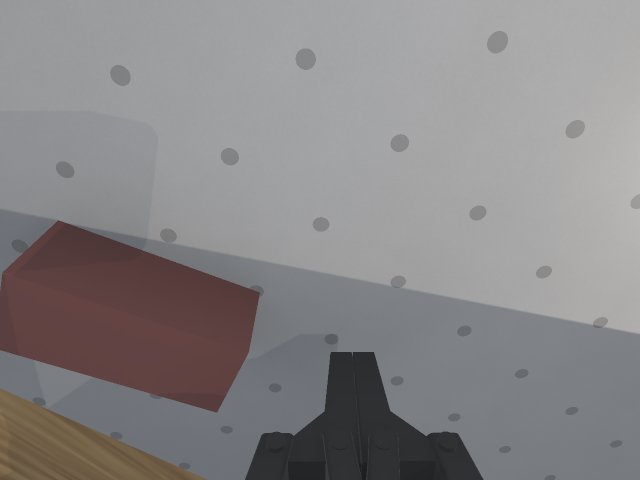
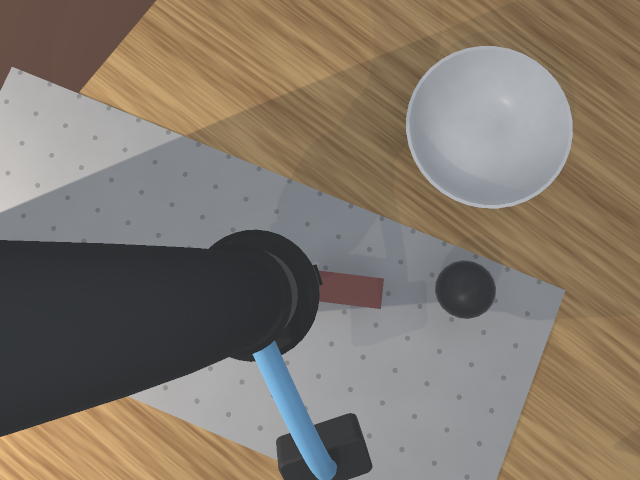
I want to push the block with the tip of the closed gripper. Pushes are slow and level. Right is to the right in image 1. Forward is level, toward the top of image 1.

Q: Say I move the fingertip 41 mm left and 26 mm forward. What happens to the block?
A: It slides, and turns counterclockwise by about 20° (seen from above).

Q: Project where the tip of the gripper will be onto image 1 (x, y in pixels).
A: (208, 309)
